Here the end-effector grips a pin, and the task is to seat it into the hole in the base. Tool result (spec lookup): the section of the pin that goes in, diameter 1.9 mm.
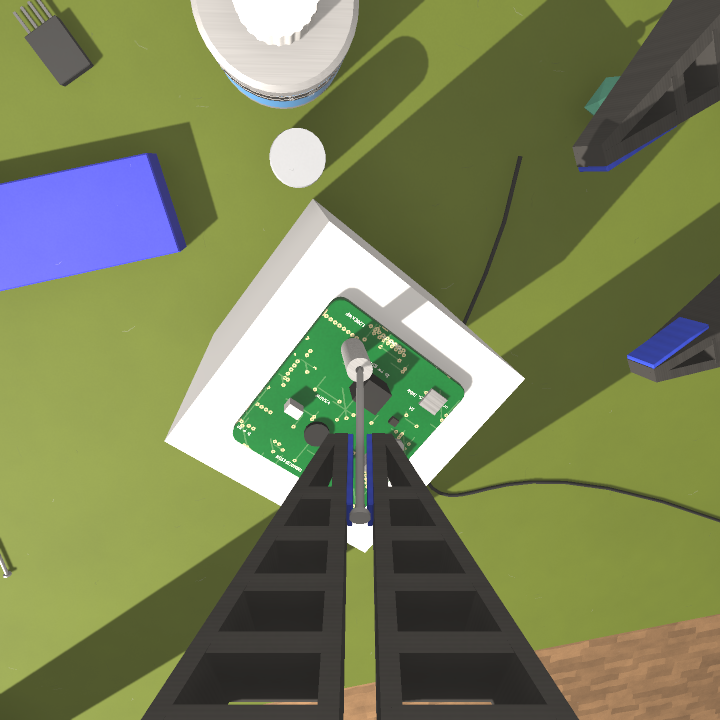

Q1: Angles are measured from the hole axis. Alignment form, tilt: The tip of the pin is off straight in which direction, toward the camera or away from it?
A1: The tip is off straight by 15° toward the camera.

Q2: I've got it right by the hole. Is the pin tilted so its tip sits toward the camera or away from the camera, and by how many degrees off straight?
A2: Tip toward the camera, 15°

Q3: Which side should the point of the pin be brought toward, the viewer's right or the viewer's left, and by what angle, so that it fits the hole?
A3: The viewer's left, 12°

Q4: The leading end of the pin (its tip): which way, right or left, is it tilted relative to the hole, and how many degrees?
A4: Right, 12°

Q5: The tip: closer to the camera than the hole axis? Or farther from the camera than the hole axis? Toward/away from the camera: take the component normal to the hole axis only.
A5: Closer

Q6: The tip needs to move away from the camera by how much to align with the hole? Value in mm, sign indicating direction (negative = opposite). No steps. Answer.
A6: 1

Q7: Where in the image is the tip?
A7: (359, 367)

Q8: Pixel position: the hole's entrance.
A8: (359, 370)

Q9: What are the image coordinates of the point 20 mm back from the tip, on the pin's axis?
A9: (359, 423)

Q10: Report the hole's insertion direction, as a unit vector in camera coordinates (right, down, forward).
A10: [-0.13, -0.36, 0.93]

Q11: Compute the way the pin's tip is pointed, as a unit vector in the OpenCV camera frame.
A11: [0.00, -0.63, 0.78]

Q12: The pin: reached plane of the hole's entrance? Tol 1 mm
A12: Yes

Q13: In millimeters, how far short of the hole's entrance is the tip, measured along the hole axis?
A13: 0 mm

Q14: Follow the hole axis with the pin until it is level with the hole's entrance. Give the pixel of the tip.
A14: (359, 367)
